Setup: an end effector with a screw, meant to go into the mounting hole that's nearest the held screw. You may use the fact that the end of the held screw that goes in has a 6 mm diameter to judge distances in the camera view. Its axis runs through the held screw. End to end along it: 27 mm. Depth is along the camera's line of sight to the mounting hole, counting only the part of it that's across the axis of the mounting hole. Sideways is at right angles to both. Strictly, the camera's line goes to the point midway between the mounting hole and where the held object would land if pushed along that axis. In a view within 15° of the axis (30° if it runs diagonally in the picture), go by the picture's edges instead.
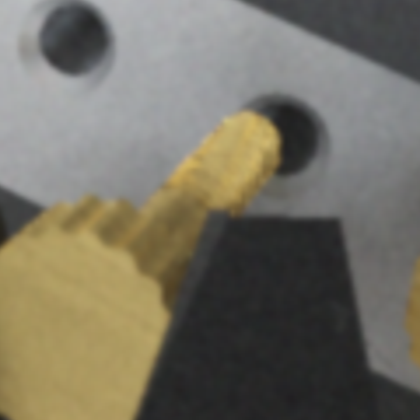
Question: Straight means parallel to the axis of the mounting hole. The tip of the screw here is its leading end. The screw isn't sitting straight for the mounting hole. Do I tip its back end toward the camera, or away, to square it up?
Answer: Toward

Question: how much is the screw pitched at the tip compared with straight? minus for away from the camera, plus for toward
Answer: +4°

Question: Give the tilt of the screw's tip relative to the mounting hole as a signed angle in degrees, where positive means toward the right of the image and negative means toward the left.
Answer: +6°

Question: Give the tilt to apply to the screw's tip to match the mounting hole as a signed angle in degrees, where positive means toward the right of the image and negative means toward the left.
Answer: -6°

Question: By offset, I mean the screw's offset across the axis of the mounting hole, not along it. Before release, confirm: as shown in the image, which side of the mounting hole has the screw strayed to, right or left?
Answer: Left

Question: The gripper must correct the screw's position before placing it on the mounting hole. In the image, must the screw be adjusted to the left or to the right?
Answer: To the right
